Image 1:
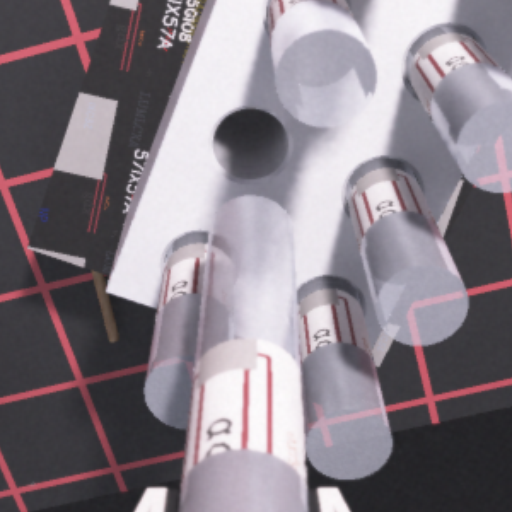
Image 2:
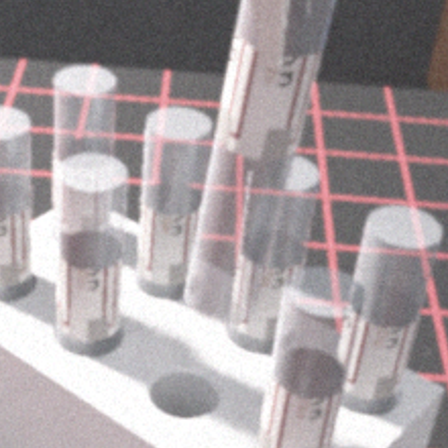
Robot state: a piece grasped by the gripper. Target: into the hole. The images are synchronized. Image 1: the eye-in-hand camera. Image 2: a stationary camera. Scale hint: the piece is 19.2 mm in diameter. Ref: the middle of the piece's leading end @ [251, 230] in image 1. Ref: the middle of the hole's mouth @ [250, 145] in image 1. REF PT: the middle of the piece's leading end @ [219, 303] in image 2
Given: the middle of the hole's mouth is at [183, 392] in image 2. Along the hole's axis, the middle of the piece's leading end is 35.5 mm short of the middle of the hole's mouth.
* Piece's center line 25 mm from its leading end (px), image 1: [249, 293]
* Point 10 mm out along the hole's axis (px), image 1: [250, 160]
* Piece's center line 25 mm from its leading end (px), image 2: [236, 230]
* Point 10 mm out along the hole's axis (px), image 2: [186, 366]
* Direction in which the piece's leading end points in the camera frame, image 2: [-0.11, 0.74, 0.67]
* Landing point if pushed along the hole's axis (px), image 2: [207, 399]
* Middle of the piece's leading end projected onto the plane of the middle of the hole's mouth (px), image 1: [250, 171]
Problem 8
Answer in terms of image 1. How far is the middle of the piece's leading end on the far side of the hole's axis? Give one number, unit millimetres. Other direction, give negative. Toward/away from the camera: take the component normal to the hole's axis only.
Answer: 7
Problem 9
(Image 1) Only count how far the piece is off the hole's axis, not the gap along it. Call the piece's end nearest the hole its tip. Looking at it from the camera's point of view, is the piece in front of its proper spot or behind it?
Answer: behind
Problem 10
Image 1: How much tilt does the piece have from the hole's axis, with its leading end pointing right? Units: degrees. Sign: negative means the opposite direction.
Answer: 1
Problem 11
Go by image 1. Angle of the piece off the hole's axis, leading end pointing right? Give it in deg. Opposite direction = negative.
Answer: 1
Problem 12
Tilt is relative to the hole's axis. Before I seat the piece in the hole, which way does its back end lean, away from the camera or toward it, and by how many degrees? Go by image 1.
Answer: Away from the camera, by 5 degrees.
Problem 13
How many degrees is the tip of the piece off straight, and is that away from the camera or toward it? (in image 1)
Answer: 5°, toward the camera
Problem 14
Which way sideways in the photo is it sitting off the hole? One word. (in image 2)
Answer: right
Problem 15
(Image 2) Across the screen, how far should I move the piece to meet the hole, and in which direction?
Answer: 7 mm to the left
